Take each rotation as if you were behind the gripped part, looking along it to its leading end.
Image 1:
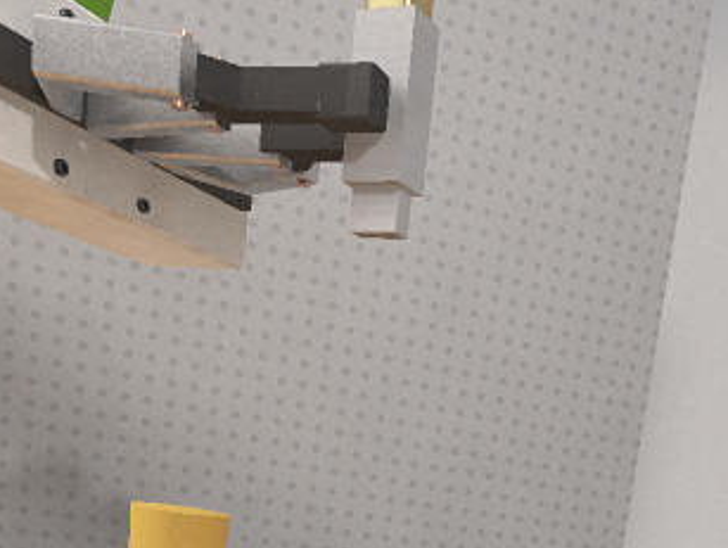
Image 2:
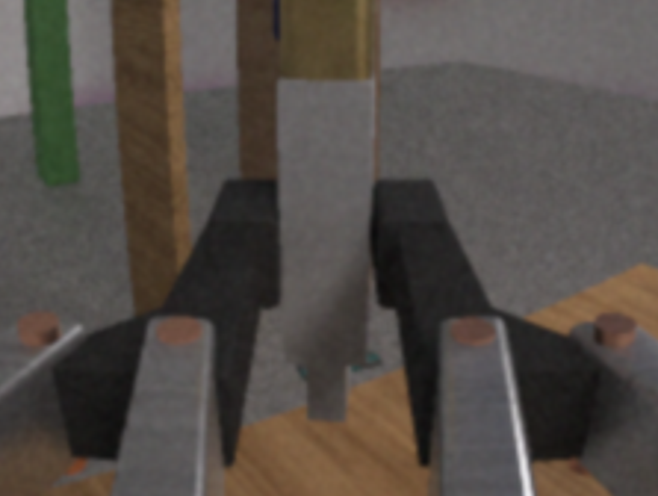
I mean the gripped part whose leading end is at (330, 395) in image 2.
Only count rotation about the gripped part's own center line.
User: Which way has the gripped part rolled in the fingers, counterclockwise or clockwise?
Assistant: clockwise
